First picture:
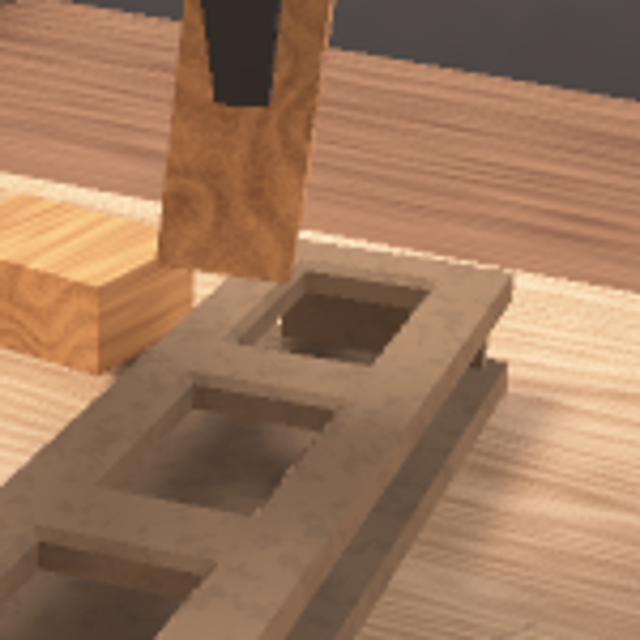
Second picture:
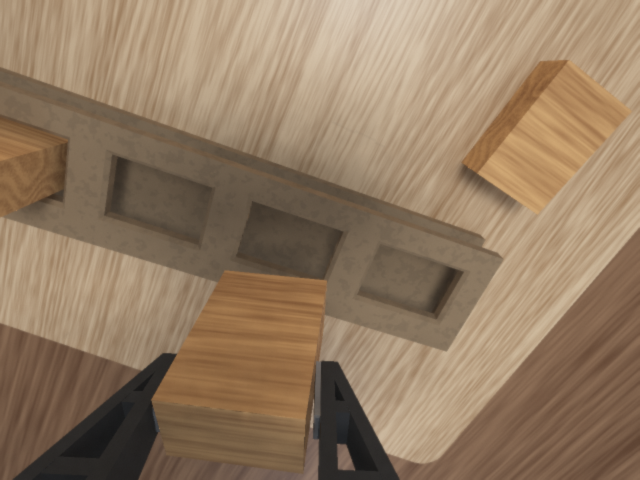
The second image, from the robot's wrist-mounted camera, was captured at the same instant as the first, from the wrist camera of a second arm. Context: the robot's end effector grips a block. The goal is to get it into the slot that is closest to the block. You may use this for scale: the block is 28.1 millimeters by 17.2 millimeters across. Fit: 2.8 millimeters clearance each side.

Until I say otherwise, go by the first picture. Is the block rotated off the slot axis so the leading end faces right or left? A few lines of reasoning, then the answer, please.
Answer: Leading end at [235, 226]
10 mm back along its center line: [244, 159]
If it were straight, that would be at [236, 155]
The difference has a component of 7.7 px right
At about 7.62 px/mm, that's 7.7 / 7.62 = 1.0 mm
Its tail end leans asin(1.0 / 10) = 6° that way, so its leading end points left
Final answer: Left
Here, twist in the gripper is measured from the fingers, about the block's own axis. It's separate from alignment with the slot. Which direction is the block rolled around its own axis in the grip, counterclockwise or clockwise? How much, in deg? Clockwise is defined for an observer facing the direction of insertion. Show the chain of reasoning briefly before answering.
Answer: Across its leading end, its midline runs from [171, 217] to [299, 235]
Square in the fingers, that would run from [171, 216] to [299, 235]
So it's rolled about 0°
Final answer: 0 deg
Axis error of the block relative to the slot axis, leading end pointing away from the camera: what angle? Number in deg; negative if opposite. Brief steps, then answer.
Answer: If it were straight, the block would be seen about 69° from end-on
It's seen about 63° from end-on
Its tail end leans 69 - 63 = 6° towards the camera, so its leading end points away from the camera
Final answer: 6
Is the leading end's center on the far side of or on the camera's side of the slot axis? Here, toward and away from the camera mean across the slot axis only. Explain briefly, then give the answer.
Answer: The first picture: leading end at [235, 226], slot at [219, 438]
The second picture: leading end at [275, 300], slot at [288, 246]
Let g be the gap along the axis, d the offset away from the first picture's camera, and s the offset to the right in the first picture
s ≈ 1.9 mm
In the first picture it looks 28.0 mm out along the axis: 0.88 g + 0.47 d = 28.0
In the second picture it looks -0.3 mm across the axis (right is positive): 0.96 d + 0.27 s = -0.3
Solving: g = 32.3 mm, d = -0.8 mm
Final answer: Camera's side
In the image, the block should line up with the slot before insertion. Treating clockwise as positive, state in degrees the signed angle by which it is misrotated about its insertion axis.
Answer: -17°
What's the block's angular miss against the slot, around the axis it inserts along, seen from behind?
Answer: 17 degrees counterclockwise
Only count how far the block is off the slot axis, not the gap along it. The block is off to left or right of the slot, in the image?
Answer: Right
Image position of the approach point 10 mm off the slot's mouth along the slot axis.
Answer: [219, 373]
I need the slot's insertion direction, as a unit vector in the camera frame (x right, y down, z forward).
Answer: [-0.05, 0.95, 0.30]
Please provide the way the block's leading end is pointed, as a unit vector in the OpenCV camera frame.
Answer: [-0.16, 0.91, 0.38]
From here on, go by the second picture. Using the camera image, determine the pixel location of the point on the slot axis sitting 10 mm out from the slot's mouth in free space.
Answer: [285, 258]
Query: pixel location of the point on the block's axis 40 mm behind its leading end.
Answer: [233, 431]
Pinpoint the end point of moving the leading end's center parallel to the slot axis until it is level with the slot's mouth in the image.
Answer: [286, 251]
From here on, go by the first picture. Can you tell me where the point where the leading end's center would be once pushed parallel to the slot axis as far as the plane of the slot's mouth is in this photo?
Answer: [233, 441]
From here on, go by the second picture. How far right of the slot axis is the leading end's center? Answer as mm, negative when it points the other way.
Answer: -0.3
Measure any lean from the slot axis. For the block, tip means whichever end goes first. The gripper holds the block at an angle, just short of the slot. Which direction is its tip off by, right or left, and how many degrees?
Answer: Right, 4 degrees
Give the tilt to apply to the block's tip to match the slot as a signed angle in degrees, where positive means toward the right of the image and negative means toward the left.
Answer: -4°
